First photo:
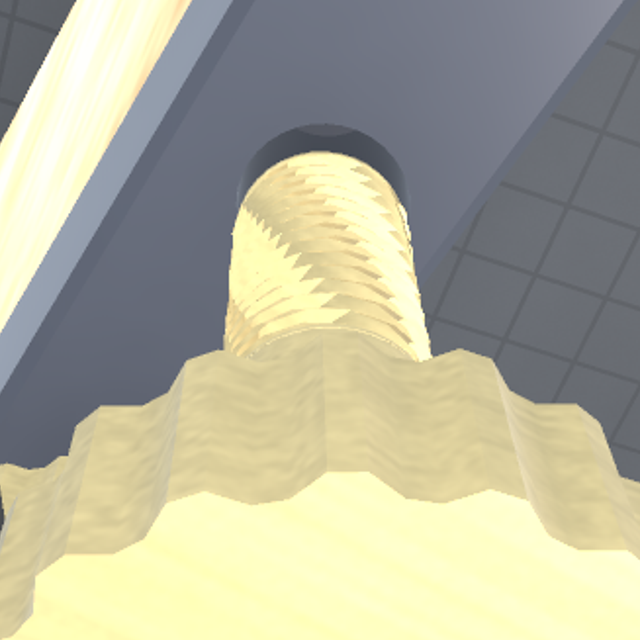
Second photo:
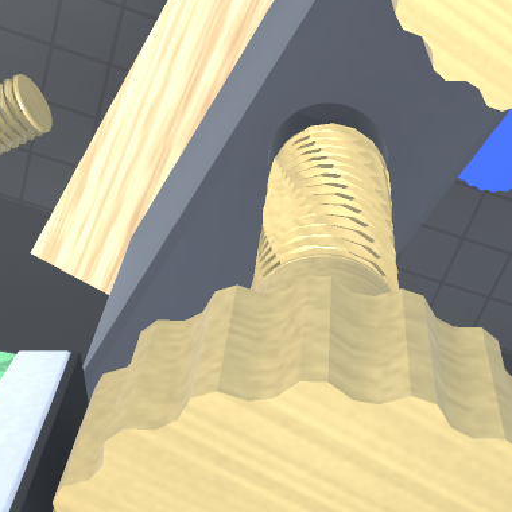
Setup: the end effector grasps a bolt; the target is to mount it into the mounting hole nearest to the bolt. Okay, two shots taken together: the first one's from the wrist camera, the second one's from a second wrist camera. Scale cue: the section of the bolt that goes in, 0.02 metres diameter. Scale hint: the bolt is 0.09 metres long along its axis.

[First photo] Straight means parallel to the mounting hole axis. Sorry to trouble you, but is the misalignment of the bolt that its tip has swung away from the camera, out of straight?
Yes

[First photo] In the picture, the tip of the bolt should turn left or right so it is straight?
right

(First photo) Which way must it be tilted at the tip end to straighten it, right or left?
right

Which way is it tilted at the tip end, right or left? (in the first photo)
left
